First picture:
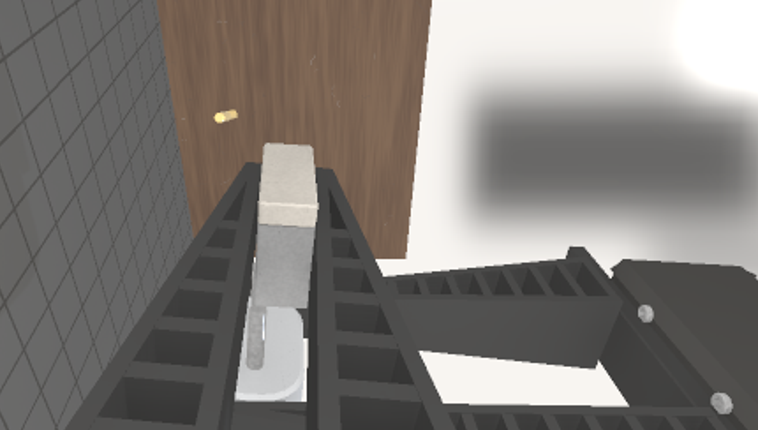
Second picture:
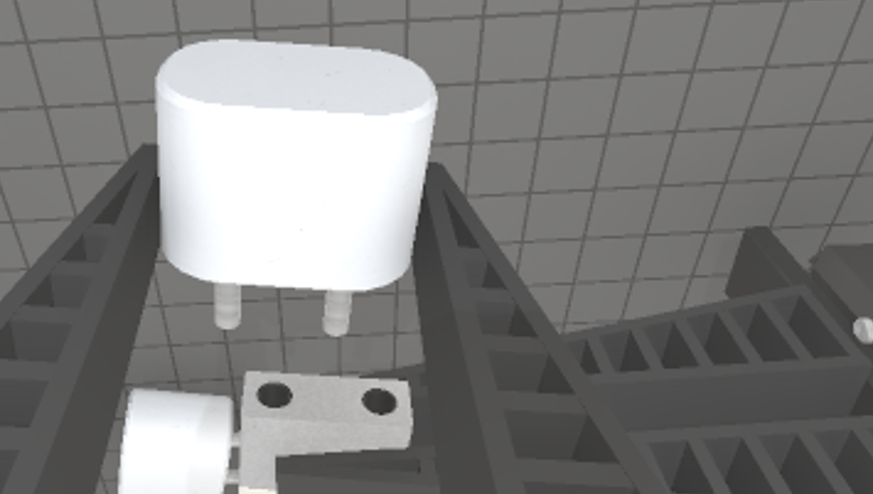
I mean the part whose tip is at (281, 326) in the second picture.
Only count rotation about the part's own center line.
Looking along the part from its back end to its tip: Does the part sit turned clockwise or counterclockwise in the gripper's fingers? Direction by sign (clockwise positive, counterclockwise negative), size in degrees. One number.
0
